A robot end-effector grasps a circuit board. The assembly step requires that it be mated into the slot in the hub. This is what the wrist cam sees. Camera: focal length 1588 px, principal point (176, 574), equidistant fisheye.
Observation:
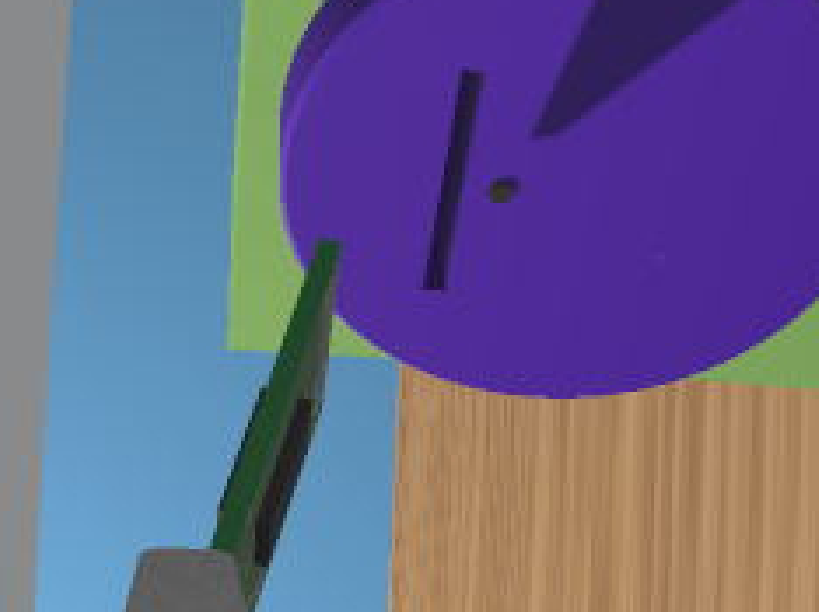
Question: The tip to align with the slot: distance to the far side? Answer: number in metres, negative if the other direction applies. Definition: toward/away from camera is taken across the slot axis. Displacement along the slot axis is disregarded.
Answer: -0.0008

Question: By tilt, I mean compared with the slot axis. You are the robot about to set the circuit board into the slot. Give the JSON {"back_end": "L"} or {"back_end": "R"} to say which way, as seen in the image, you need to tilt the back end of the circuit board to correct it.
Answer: {"back_end": "R"}

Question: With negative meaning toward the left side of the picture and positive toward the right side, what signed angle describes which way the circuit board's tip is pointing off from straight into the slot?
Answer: +17°

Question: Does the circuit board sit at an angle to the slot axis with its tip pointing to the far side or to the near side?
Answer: near side

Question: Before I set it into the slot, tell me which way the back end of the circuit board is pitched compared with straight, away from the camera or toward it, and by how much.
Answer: Away from the camera by 10°

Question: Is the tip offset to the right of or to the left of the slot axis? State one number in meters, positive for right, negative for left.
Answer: -0.0109

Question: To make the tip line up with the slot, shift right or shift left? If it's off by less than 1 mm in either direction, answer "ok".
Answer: right
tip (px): (321, 328)
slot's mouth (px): (453, 187)
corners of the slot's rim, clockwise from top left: (461, 70), (488, 72), (446, 291), (422, 289)
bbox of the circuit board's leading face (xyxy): [303, 235, 342, 408]
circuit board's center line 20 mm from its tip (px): (241, 562)
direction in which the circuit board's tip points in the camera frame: [0.31, -0.87, 0.39]
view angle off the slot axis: 40°
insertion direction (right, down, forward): [0.05, -0.81, 0.59]
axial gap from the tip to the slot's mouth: 0.0143 m
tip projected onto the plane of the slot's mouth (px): (318, 203)
